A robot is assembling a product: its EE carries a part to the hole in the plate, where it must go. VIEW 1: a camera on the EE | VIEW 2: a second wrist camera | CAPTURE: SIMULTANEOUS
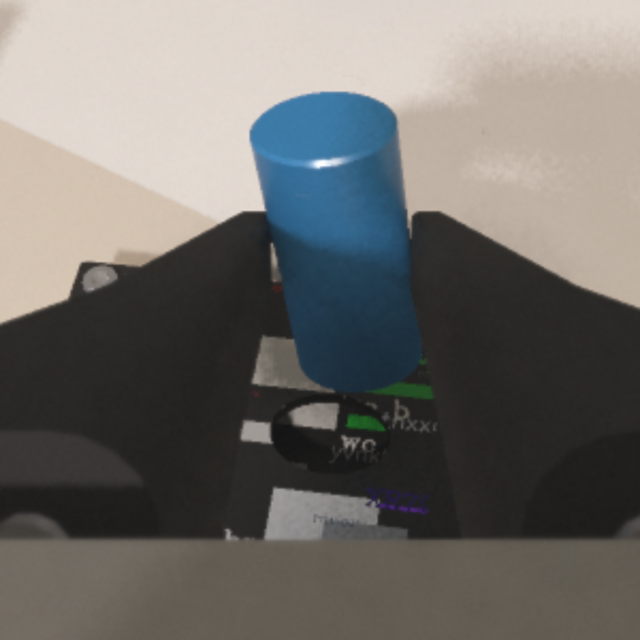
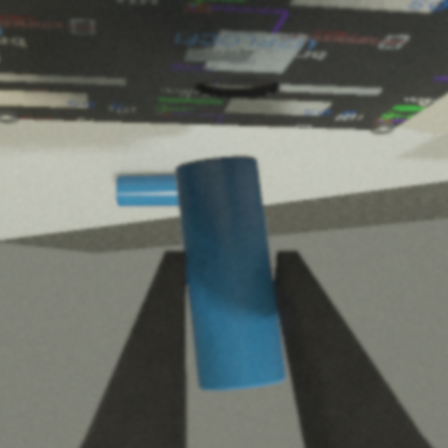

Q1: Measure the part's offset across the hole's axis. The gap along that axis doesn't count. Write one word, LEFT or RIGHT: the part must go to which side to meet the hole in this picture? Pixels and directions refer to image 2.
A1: RIGHT

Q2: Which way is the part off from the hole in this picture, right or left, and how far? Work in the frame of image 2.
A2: Left, 5.5 mm

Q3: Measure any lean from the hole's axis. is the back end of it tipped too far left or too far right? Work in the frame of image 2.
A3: right

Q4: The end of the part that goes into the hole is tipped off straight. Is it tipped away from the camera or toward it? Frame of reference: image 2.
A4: toward

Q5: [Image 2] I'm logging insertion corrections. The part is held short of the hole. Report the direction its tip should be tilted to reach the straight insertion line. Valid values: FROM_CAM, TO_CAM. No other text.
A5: FROM_CAM

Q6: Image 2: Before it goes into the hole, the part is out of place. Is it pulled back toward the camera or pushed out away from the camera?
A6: Pushed out

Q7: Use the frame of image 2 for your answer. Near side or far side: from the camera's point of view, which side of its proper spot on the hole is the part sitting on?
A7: Far side

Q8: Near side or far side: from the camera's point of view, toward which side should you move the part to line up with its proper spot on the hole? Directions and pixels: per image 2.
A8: Near side
